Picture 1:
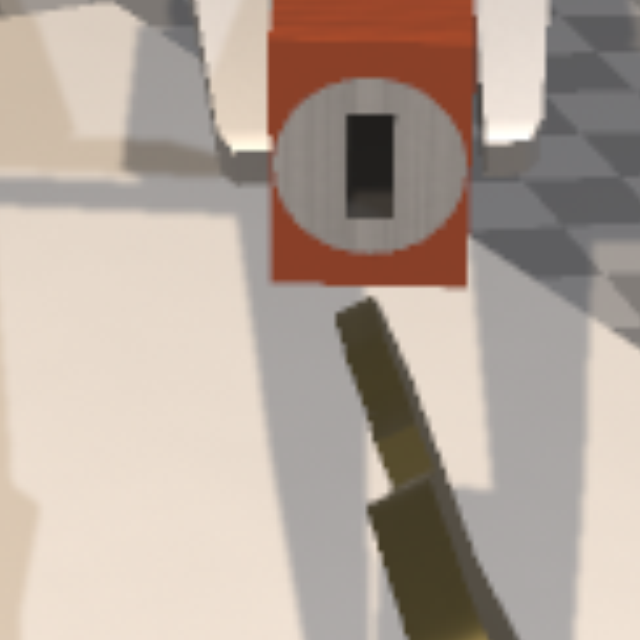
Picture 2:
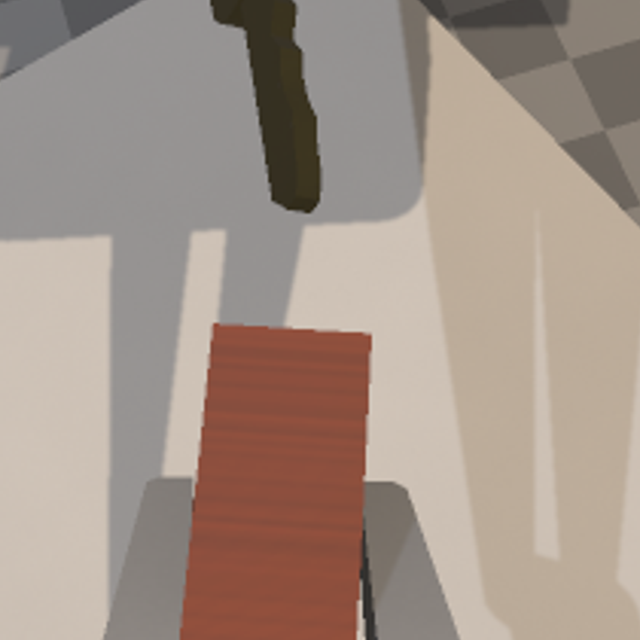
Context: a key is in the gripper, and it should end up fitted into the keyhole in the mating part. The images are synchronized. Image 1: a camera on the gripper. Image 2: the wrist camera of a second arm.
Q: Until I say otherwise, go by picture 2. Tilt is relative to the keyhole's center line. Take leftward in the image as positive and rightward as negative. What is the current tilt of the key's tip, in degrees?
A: -11°
